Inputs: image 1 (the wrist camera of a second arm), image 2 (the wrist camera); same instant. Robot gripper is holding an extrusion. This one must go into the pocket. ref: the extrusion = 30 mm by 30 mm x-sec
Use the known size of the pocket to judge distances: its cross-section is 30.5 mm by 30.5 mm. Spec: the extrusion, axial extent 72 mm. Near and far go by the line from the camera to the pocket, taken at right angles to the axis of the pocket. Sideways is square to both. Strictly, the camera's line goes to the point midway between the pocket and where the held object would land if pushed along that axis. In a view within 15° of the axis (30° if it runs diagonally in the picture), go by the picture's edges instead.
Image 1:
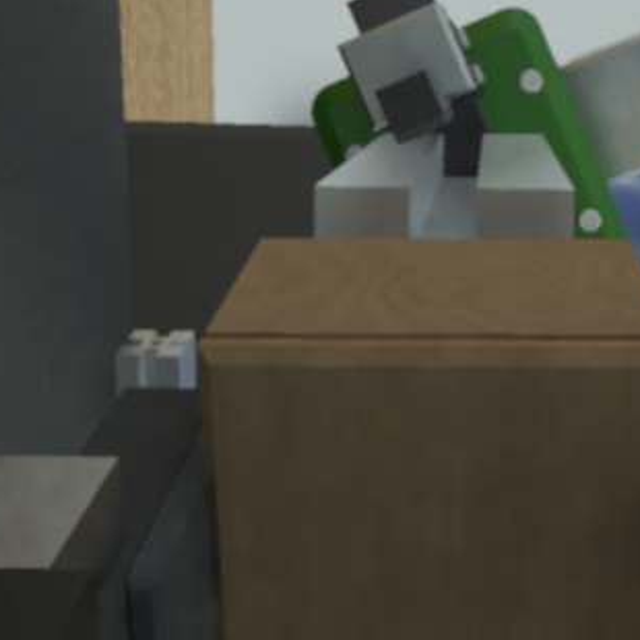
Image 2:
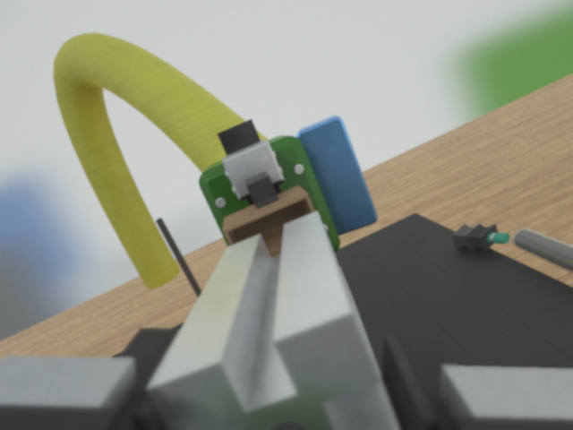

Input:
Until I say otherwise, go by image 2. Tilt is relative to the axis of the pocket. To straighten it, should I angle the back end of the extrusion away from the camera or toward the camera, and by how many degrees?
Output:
Away from the camera, 3 degrees
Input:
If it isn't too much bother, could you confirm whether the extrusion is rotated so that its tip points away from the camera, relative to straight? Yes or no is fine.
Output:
Yes
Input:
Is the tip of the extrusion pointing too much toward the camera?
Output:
No
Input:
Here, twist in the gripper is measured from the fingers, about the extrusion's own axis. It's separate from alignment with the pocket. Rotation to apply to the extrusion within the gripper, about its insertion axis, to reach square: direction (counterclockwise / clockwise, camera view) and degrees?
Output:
clockwise, 24°
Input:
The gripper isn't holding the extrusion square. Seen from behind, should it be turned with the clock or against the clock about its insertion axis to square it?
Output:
It should be turned with the clock.
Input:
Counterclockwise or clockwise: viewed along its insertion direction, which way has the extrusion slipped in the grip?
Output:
It has slipped counterclockwise in the grip.
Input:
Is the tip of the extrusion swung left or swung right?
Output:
It's swung right.
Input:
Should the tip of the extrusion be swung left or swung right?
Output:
It should be swung left.
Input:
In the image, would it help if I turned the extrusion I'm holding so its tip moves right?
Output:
No
